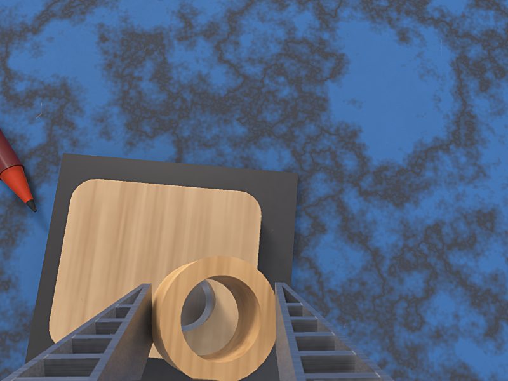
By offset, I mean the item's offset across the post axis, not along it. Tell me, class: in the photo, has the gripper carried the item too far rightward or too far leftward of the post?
It has carried it too far rightward.
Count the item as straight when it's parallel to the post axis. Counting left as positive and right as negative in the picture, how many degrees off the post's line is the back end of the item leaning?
-19.6°
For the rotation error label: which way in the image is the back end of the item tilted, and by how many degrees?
Right, 19.6°
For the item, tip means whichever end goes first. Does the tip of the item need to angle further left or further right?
Further right
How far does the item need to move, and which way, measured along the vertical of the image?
4.1 mm toward the top
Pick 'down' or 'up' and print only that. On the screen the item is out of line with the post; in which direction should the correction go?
up
